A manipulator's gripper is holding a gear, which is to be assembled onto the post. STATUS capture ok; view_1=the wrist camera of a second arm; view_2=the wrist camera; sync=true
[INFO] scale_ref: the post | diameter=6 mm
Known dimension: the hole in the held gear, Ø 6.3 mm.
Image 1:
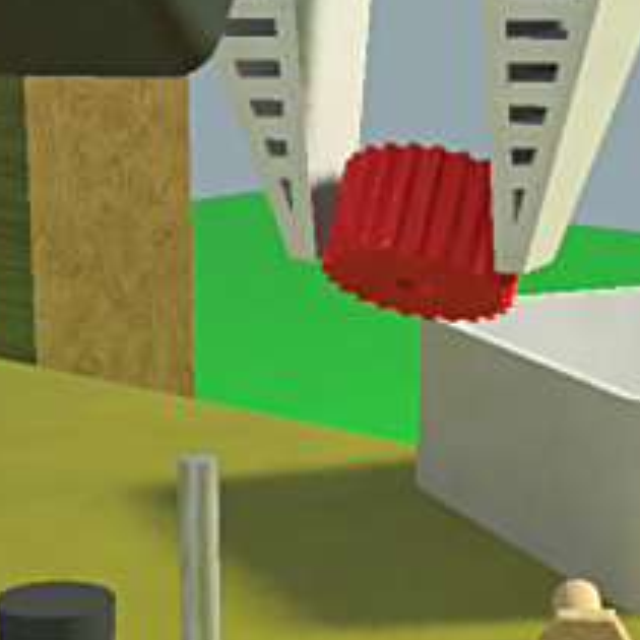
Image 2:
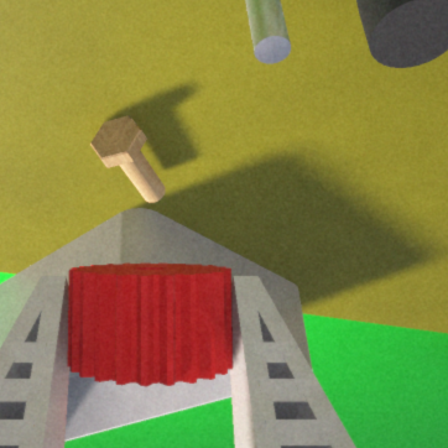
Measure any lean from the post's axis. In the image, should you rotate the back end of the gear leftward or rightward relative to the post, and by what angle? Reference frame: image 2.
Rightward, 4°
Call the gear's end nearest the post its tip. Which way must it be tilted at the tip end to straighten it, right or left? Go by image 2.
left
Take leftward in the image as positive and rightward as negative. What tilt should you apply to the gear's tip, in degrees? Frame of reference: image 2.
4°
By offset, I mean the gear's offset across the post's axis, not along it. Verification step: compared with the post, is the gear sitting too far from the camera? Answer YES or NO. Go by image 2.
YES
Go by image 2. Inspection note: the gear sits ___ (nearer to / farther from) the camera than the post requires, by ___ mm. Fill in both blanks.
Farther from, 32.5 mm
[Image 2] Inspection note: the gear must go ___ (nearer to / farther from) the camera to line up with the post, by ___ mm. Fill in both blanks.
Nearer to, 32.5 mm
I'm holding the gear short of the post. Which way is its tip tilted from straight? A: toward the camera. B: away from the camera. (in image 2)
A
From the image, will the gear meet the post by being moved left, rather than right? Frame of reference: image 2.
No
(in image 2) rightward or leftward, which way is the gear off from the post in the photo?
leftward
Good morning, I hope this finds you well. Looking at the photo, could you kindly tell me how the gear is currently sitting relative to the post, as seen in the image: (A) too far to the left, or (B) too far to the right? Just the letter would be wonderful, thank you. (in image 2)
A
